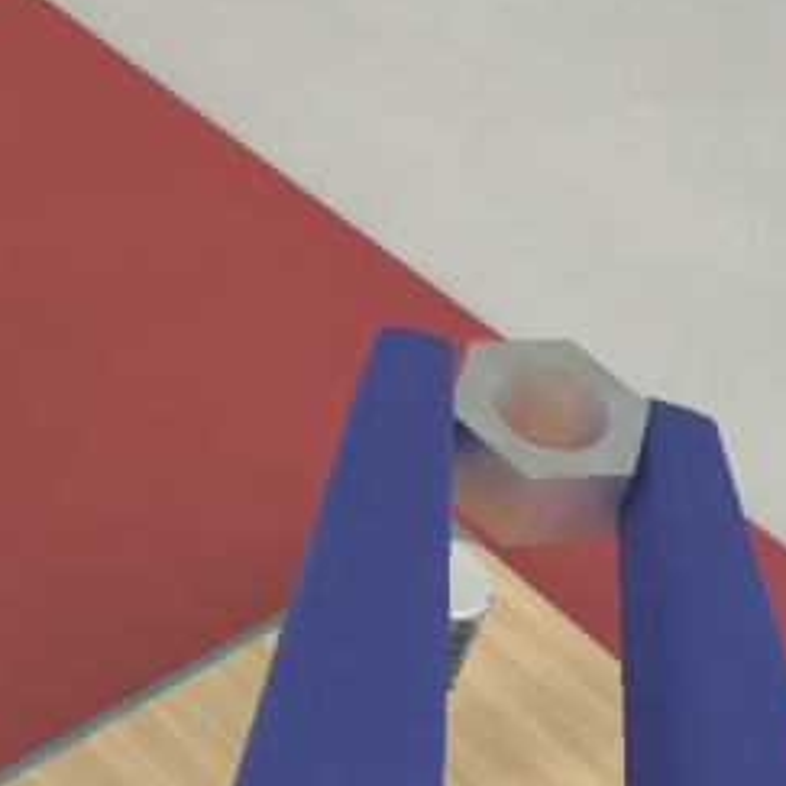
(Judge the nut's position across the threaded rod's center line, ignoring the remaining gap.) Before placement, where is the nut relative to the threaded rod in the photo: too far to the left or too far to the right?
It's too far to the right.
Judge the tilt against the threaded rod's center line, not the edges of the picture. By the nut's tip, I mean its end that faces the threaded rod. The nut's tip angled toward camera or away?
away
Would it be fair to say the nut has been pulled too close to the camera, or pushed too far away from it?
pulled
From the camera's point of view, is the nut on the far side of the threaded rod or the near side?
The near side
